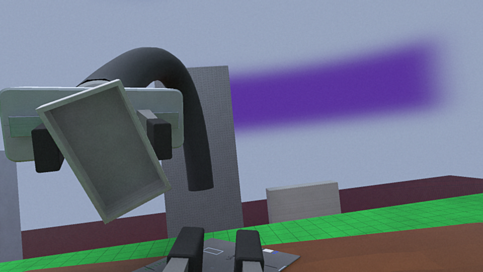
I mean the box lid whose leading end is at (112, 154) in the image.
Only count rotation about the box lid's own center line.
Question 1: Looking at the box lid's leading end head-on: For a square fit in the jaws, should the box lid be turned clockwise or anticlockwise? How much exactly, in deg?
clockwise, 21.4°
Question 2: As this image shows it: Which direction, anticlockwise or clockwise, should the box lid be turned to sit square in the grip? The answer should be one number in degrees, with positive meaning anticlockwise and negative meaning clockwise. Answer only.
-21.4
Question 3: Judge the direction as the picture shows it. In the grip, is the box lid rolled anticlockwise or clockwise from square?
anticlockwise
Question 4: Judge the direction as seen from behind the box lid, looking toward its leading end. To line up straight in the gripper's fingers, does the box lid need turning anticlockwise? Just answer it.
yes
